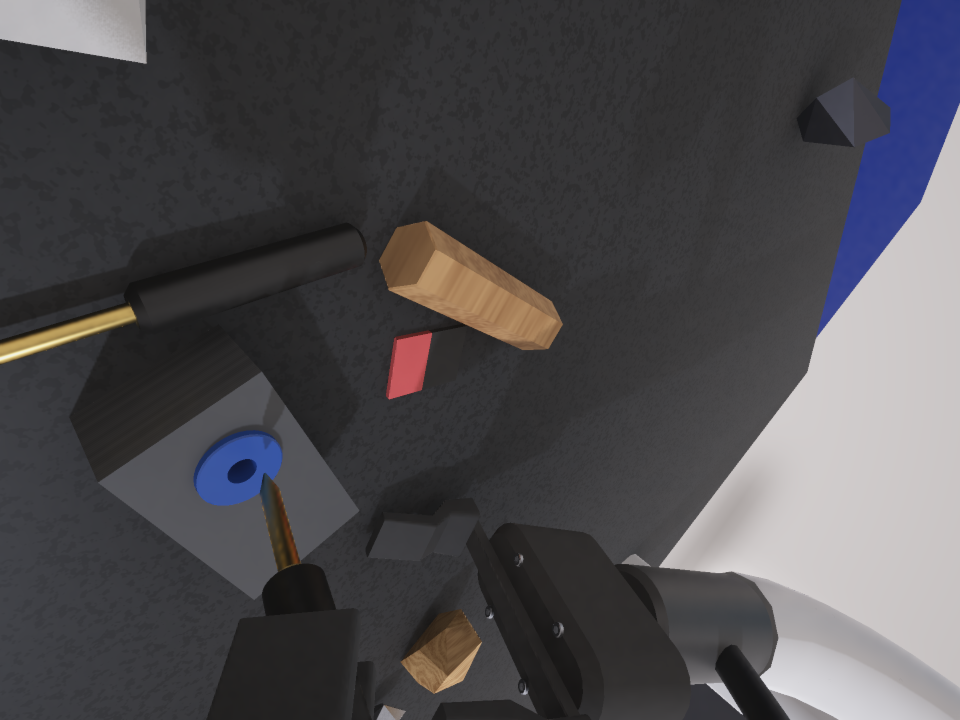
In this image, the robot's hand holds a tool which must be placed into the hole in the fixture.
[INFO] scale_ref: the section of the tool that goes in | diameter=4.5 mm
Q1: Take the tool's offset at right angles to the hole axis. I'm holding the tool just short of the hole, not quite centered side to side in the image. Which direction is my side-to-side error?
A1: Rightward.

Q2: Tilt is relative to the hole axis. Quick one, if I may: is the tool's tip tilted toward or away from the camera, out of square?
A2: Away

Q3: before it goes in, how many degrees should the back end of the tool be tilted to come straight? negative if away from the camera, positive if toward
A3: -7°

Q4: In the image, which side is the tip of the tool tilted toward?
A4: Right
